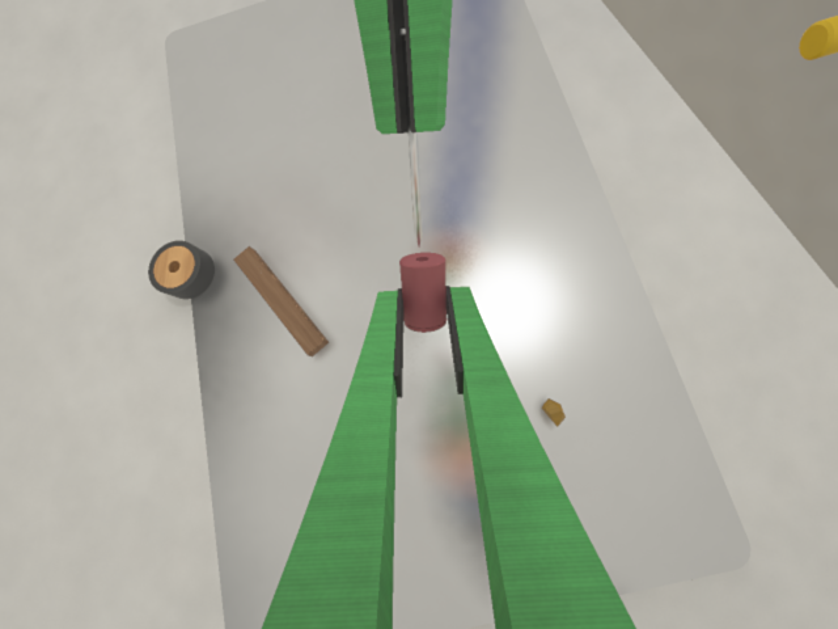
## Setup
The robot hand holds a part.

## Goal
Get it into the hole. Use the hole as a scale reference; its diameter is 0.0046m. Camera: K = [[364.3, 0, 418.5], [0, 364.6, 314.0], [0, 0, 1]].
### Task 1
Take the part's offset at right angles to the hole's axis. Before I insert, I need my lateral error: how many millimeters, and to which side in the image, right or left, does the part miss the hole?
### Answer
0.9 mm, left
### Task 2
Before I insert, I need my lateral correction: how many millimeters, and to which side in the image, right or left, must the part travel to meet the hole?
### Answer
0.9 mm, right
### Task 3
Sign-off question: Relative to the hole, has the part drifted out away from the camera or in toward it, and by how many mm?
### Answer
Out away from the camera, 7.6 mm
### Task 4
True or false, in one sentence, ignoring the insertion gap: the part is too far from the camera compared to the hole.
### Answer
True, it is too far from the camera.
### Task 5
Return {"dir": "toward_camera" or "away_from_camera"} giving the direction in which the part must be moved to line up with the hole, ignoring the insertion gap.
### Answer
{"dir": "toward_camera"}
